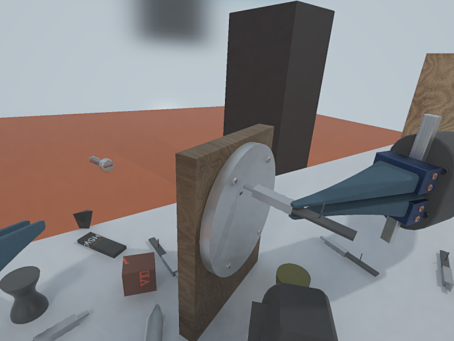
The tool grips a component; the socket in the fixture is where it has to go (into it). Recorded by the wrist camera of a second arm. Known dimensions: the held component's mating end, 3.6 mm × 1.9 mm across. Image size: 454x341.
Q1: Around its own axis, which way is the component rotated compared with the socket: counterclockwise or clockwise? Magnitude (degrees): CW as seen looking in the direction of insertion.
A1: Can't tell exactly from this view: somewhere between 9° clockwise and 72° counterclockwise. A closer look or another angle would help.
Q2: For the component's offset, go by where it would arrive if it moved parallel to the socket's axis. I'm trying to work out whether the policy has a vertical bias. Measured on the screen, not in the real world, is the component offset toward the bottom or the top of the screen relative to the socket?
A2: Top
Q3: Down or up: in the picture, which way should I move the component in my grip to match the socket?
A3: down
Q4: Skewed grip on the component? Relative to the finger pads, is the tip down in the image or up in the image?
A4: Up
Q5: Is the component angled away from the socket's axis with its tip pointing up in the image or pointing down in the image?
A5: Up
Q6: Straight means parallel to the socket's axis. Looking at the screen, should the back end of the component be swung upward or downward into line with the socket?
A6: upward
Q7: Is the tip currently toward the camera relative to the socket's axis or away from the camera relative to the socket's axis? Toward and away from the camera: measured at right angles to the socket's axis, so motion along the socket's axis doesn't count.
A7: Toward
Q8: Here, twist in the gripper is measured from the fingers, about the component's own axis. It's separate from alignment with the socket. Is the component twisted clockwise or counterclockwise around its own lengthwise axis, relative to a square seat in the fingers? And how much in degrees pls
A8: Unclear from this view: somewhere between 63° clockwise and 17° counterclockwise. A closer look or another angle would help.
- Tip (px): x=244, y=185
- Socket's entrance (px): x=241, y=193
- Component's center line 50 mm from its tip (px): x=321, y=220
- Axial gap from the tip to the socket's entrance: 2 mm
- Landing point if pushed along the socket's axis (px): x=241, y=184
